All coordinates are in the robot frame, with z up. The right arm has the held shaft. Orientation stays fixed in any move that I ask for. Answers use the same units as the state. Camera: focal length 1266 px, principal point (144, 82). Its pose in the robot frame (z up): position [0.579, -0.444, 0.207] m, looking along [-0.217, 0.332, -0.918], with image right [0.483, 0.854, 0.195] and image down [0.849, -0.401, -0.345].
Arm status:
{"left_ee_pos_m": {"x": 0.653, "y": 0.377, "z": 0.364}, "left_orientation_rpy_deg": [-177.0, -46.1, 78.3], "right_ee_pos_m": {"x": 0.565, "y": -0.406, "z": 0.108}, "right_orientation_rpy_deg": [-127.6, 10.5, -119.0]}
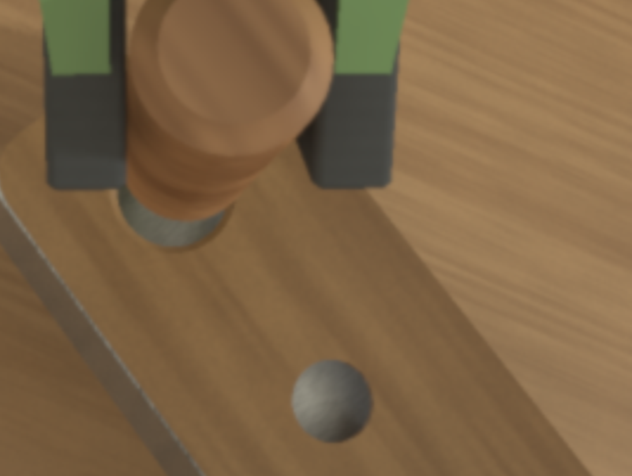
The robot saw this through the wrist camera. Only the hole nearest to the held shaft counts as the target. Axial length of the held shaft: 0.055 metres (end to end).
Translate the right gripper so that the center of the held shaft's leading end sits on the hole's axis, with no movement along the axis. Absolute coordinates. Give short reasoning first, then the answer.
Now at {"x": 0.565, "y": -0.406, "z": 0.108}
Move by {"x": -0.001, "y": 0.000, "z": 0.000}
x: 0.565 - 0.001 = 0.564
y: -0.406 + 0.000 = -0.406
z: 0.108 + 0.000 = 0.108
Final answer: {"x": 0.564, "y": -0.406, "z": 0.108}

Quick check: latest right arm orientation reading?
[-127.6, 10.5, -119.0]

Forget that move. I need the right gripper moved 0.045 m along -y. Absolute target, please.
{"x": 0.565, "y": -0.451, "z": 0.108}
